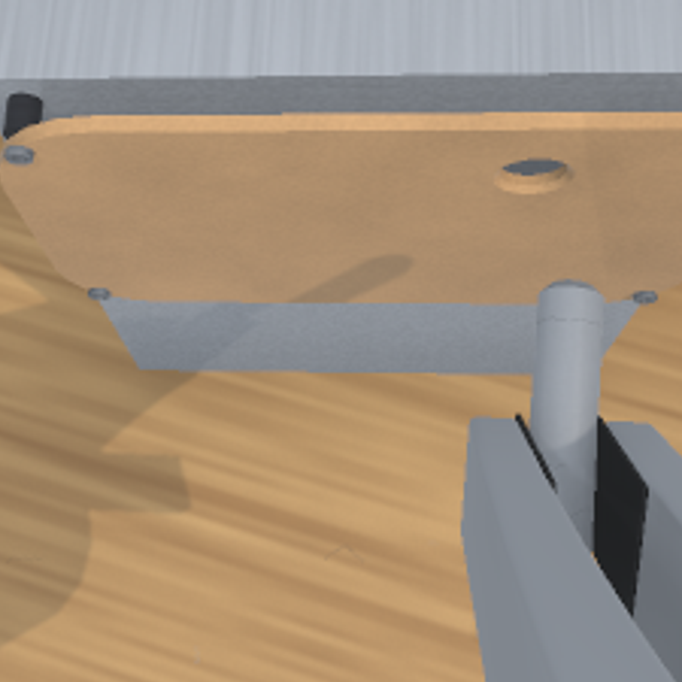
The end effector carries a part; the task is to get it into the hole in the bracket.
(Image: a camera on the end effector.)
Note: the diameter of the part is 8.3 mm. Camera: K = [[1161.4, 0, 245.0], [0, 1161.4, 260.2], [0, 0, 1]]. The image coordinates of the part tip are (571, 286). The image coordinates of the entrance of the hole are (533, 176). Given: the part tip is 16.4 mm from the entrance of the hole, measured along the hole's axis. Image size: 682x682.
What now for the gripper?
Tilt the part's back end 7° right, pivoting on its tip. Move the part 4 mm left and 1 mm to the far side. Then slide it straight in.

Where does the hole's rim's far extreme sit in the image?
(535, 190)

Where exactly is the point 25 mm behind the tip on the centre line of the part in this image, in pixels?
(560, 477)

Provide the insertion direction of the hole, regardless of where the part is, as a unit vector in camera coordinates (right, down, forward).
[0.03, -0.93, 0.36]

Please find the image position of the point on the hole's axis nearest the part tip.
(540, 289)

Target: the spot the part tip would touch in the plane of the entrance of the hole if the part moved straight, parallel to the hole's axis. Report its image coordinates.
(563, 172)
